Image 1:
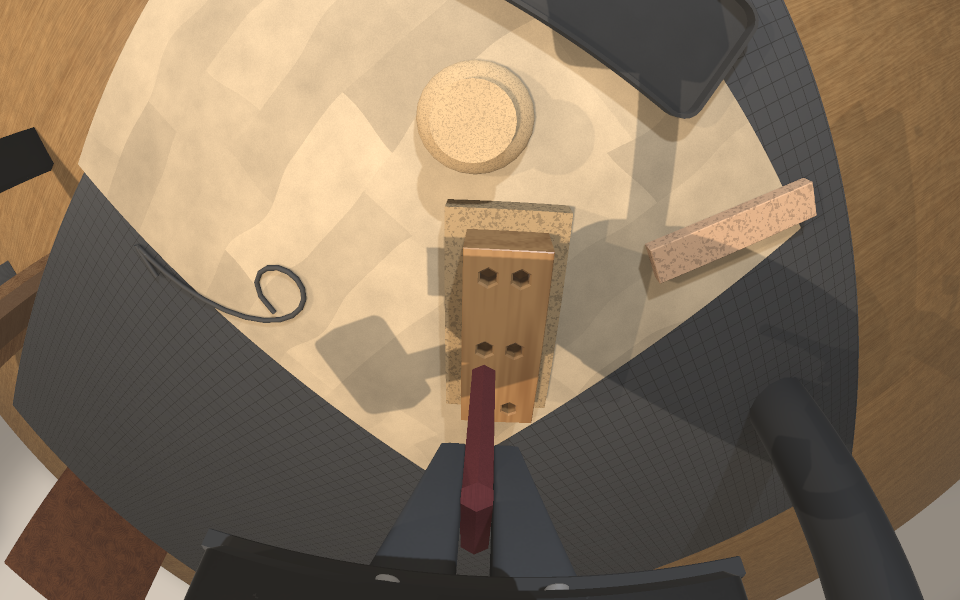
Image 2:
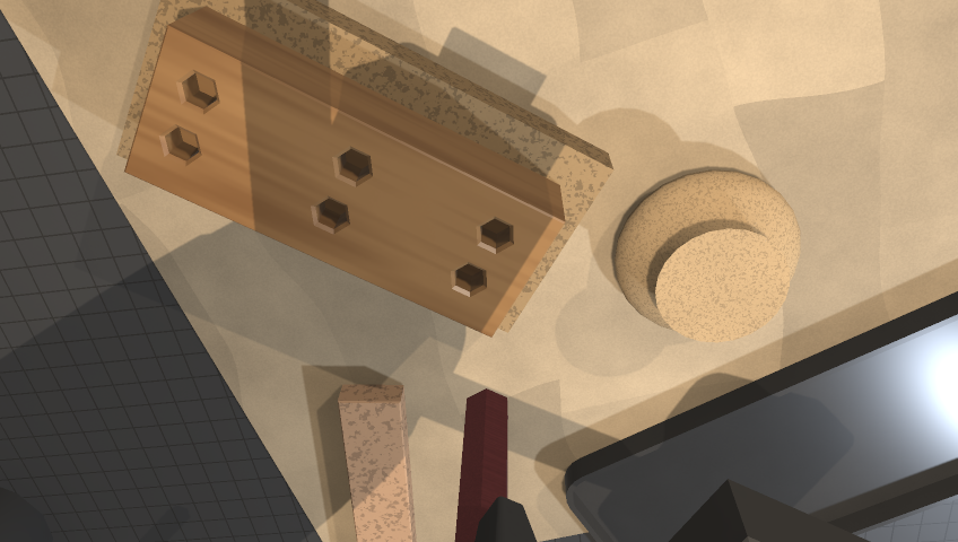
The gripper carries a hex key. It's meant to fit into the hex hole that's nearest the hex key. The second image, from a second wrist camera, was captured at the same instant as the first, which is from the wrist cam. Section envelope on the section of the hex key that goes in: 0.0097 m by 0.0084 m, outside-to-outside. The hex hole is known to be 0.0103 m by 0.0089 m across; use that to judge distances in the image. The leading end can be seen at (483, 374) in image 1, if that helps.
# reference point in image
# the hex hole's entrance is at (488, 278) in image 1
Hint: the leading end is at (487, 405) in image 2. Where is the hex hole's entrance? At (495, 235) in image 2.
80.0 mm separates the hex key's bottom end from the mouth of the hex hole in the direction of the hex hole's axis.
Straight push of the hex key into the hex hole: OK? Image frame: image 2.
Yes. It's lined up and straight, so slide it straight in.
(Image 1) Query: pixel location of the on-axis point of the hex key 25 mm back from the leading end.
(481, 422)
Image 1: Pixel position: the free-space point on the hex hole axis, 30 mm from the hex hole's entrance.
(486, 306)
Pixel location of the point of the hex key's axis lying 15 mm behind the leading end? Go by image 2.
(485, 455)
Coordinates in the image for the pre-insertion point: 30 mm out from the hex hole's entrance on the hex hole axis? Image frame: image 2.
(492, 285)
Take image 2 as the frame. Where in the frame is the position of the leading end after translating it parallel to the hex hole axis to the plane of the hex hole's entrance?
(495, 235)
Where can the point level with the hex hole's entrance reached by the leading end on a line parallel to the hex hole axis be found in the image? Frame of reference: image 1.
(488, 278)
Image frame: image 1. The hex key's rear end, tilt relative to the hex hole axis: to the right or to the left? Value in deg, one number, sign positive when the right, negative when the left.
0
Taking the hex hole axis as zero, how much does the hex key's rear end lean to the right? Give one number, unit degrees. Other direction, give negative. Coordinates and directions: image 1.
0
